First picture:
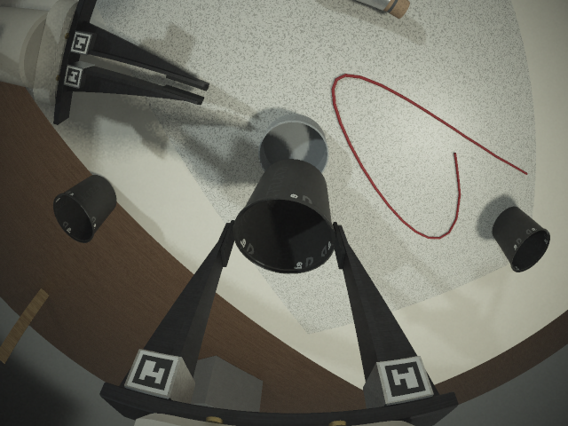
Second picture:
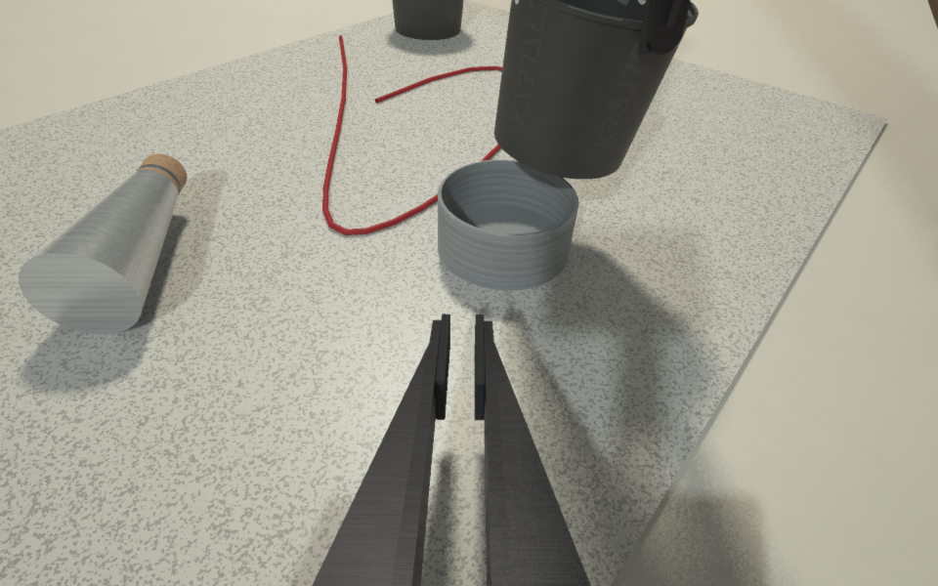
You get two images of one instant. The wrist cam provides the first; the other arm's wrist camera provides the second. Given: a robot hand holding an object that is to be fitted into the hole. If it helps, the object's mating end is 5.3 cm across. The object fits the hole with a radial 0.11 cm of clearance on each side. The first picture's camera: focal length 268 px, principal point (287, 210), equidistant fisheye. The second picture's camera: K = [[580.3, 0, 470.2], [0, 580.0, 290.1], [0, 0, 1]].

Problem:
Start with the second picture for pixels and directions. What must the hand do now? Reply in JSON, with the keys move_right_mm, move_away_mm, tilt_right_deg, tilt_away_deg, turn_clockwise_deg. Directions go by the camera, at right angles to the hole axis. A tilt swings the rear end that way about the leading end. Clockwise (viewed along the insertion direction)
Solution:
{"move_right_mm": -17.4, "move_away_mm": -12.7, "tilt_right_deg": -7, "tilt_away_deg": 0, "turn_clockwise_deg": 0}
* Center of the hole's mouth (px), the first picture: (293, 155)
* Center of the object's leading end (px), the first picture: (293, 189)
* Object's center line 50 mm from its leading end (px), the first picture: (285, 231)
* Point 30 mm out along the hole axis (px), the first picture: (291, 169)
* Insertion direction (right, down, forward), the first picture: [0.06, -0.52, 0.85]
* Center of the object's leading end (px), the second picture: (558, 143)
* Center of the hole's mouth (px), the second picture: (508, 194)
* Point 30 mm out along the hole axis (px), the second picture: (515, 125)
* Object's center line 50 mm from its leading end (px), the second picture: (596, 13)
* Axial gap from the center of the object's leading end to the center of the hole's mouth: 19 mm
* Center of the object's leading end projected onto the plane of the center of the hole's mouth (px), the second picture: (552, 183)
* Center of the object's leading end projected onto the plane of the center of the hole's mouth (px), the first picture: (294, 179)
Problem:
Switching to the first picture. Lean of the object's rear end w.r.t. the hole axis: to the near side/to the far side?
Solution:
Far side
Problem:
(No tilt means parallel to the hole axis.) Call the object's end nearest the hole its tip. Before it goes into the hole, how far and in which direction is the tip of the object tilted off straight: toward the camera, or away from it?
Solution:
6° toward the camera
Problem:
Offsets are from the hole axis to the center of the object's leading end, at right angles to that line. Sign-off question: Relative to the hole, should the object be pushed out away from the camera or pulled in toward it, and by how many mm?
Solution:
In toward the camera, 21 mm
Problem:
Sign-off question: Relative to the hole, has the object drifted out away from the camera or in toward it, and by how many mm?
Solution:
Out away from the camera, 21 mm
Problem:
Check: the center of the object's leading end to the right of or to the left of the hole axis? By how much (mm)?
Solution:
Right, 2 mm
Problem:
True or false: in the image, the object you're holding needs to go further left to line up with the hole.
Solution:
True
